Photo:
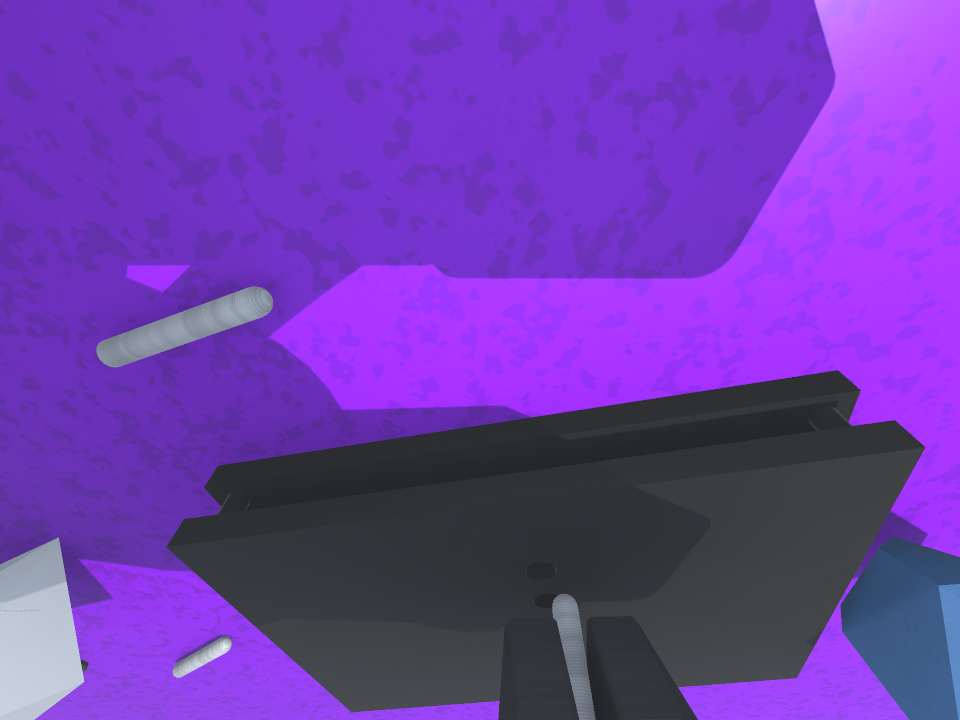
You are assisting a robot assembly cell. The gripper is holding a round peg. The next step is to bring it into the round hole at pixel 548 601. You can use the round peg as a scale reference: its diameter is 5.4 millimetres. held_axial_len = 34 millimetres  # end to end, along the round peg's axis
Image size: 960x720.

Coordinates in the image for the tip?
(563, 595)

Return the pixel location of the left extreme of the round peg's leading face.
(557, 595)

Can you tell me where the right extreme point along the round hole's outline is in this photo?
(562, 599)

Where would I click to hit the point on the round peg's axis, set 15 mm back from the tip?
(574, 678)

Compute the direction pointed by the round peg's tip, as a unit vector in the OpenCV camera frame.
[0.01, -0.61, 0.79]

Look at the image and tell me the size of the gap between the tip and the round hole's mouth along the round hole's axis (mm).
2

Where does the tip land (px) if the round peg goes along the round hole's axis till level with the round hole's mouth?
(561, 585)

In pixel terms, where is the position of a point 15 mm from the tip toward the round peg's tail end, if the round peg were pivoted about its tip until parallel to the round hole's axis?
(576, 677)

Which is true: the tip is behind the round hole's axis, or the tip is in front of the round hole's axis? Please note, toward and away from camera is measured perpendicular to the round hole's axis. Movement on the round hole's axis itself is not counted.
In front

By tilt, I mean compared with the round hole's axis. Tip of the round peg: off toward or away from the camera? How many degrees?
Toward, 2°

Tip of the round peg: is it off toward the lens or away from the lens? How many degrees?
Toward the lens, 2°
